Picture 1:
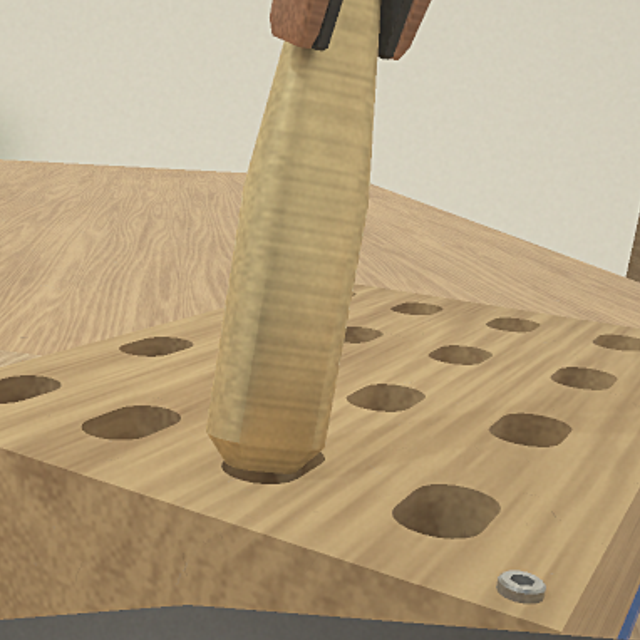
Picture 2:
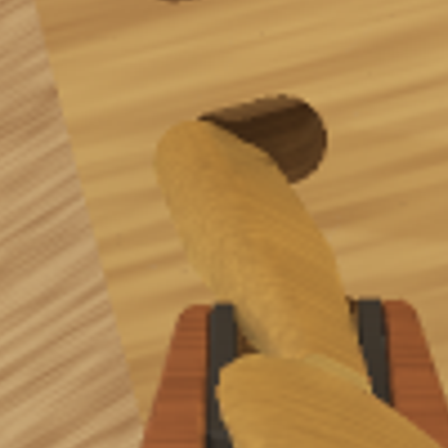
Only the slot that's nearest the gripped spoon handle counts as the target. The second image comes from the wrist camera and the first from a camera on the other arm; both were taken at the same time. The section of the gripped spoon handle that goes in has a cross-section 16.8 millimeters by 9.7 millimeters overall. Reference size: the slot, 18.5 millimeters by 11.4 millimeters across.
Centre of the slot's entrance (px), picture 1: [274, 461]
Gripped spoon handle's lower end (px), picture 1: [260, 466]
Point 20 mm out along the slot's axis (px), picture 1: [286, 324]
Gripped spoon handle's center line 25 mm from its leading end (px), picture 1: [291, 285]
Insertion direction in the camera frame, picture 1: [-0.05, 0.94, 0.34]
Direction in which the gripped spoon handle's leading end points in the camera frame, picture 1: [-0.15, 0.97, 0.19]
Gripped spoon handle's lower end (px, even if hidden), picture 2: [214, 165]
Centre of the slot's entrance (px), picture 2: [253, 147]
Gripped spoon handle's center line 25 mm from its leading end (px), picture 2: [244, 223]
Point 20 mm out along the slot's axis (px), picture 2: [251, 200]
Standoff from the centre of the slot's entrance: 1 mm
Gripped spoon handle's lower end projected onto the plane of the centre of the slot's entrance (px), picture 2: [214, 163]
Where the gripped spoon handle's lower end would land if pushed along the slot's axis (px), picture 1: [260, 472]
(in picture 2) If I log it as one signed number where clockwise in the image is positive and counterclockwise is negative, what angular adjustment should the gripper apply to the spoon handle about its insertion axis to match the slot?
-44.3°
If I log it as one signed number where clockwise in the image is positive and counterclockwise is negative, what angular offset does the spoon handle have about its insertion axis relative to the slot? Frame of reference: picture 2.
44.3°
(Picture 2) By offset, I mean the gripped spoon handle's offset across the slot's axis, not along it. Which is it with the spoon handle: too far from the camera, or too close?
Too far from the camera, 2 mm.
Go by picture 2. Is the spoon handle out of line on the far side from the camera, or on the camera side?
On the far side from the camera, 2 mm.
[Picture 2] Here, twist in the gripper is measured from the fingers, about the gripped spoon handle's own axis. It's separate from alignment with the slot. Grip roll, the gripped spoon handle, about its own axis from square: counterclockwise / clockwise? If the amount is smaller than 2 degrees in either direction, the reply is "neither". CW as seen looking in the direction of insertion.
Clockwise
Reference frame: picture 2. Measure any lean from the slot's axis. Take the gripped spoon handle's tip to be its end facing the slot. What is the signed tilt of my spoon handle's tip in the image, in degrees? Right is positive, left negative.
-9.4°
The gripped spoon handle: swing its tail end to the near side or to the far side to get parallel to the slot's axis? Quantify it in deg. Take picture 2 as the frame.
3.3 degrees to the far side
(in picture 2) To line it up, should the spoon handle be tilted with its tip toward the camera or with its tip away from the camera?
Tilt it 3.3° with its tip toward the camera.
